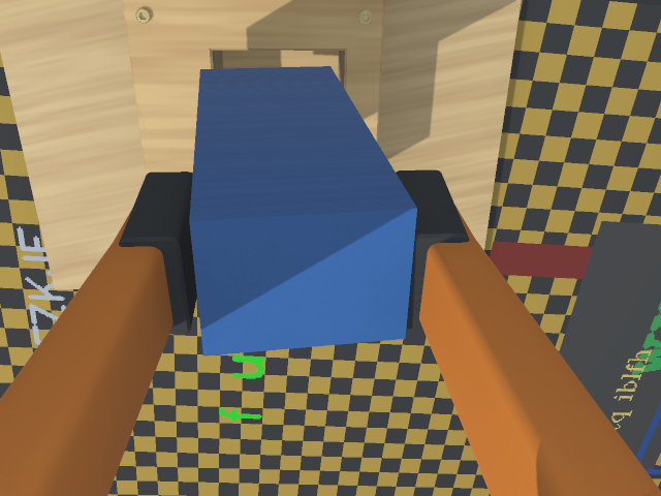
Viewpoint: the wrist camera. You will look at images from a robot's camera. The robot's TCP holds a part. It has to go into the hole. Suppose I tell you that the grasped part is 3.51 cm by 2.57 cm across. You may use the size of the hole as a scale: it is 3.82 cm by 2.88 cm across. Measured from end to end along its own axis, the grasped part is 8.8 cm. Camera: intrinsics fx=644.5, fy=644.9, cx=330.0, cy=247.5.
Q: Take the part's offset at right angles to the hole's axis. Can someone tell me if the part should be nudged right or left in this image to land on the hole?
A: It should be nudged right.
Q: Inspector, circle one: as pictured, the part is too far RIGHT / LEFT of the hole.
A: Left
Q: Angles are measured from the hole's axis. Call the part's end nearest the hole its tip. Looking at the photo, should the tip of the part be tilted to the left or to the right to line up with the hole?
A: To the right.
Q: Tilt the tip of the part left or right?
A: Right
